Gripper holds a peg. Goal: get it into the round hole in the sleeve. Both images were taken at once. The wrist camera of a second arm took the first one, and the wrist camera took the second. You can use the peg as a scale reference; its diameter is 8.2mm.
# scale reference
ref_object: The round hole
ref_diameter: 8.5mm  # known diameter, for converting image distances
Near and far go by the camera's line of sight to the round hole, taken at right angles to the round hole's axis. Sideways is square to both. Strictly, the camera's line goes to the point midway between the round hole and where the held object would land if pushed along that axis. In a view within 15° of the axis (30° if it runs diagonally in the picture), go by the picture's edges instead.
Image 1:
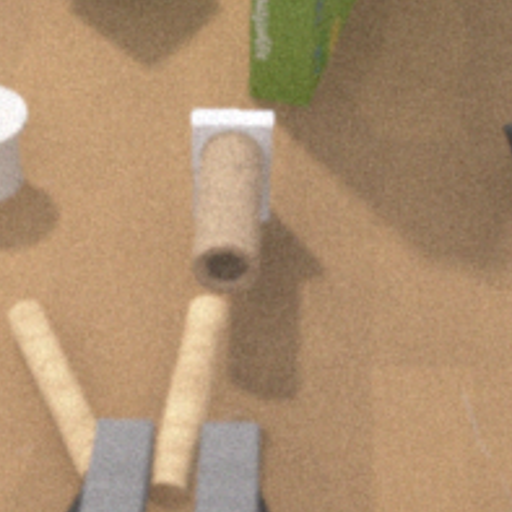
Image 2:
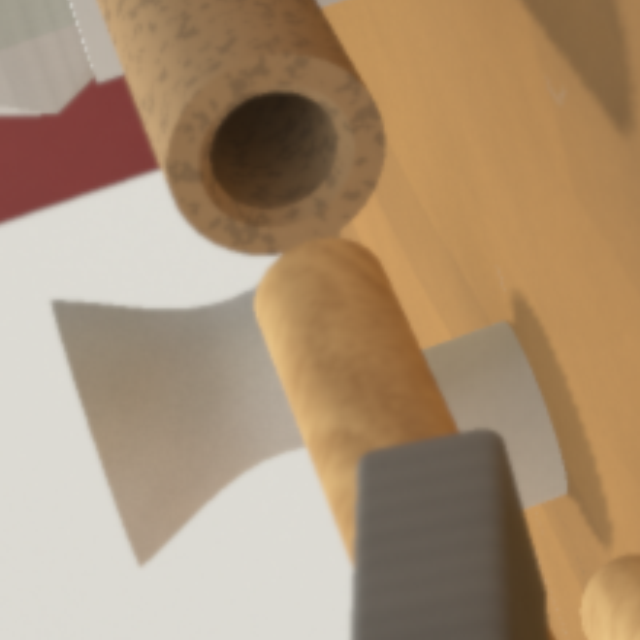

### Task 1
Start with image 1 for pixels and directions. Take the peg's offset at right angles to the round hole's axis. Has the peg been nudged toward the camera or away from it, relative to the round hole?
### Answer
Toward it

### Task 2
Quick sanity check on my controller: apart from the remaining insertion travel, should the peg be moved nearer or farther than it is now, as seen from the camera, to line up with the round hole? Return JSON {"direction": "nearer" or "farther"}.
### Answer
{"direction": "farther"}

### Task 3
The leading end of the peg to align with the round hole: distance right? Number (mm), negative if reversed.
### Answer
+3.0

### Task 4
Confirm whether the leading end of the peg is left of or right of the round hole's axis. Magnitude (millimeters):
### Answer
3.0 mm left

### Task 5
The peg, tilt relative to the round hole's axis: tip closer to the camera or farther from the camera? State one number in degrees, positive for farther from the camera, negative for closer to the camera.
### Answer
0

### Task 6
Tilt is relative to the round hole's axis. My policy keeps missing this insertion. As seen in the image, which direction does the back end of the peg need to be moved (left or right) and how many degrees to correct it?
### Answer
Right, 7 degrees
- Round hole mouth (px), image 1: (225, 270)
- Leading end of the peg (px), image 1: (209, 310)
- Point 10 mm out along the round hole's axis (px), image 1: (224, 303)
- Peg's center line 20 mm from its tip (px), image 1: (193, 380)
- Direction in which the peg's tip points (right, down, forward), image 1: [0.17, -0.78, 0.61]
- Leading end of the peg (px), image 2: (320, 294)
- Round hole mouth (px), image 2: (277, 156)
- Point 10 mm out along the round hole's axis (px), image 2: (310, 227)
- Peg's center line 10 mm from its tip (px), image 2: (362, 393)
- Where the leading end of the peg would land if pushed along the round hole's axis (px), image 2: (276, 199)
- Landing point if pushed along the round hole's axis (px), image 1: (212, 267)
